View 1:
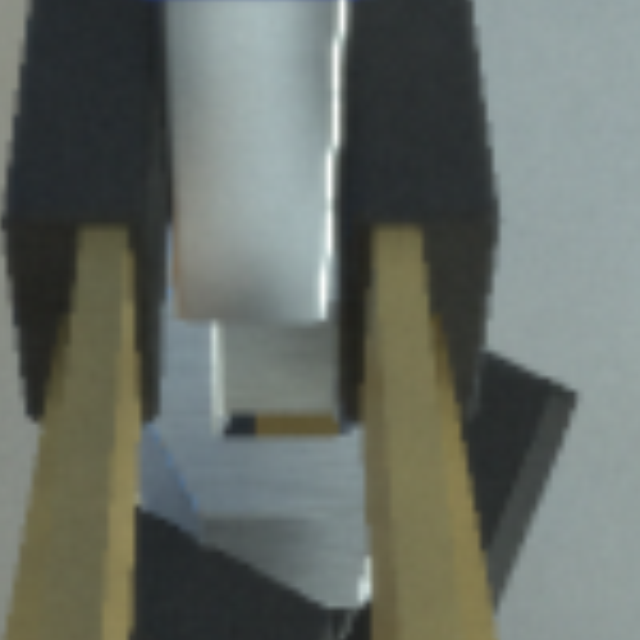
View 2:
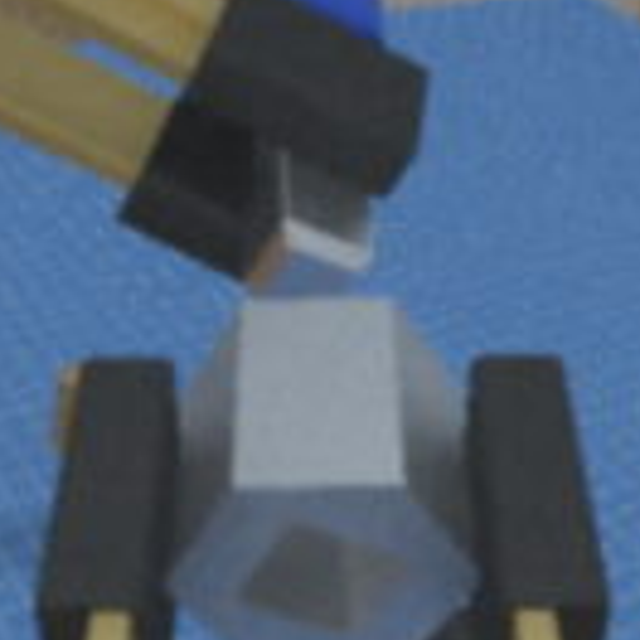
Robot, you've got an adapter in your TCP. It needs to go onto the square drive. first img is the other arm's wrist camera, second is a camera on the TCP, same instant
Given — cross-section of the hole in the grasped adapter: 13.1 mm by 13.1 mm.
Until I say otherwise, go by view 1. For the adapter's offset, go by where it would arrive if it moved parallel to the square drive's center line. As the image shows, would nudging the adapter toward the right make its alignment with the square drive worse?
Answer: Yes

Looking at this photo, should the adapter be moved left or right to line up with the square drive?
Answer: It should be moved left.
